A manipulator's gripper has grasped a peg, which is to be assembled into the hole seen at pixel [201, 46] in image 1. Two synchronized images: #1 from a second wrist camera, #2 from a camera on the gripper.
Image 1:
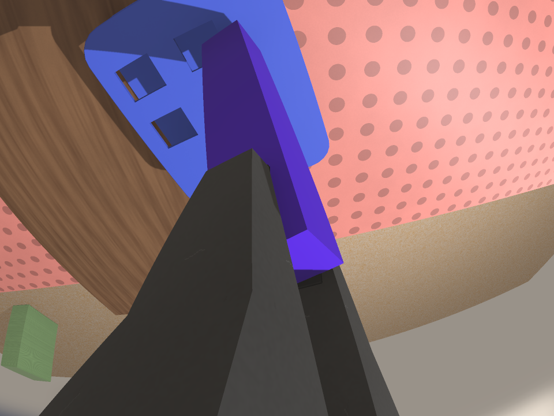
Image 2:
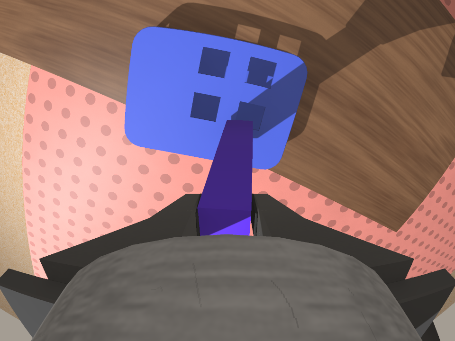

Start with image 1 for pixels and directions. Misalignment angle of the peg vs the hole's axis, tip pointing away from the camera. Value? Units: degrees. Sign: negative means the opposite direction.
-5.0
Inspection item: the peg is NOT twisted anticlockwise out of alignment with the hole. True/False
False
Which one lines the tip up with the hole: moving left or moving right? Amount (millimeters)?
left, 12.5 mm
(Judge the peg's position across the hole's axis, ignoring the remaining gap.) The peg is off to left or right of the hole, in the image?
Right
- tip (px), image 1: [231, 47]
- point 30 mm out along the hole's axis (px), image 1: [197, 71]
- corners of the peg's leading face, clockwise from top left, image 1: [201, 44], [237, 19], [260, 50], [226, 72]
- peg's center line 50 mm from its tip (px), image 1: [247, 113]
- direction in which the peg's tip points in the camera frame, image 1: [-0.20, -0.78, 0.59]
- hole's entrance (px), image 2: [249, 116]
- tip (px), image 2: [239, 132]
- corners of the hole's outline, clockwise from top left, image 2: [239, 101], [265, 106], [258, 130], [234, 125]
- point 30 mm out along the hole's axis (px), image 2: [254, 131]
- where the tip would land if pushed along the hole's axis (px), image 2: [239, 130]
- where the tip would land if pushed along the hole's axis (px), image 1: [231, 44]
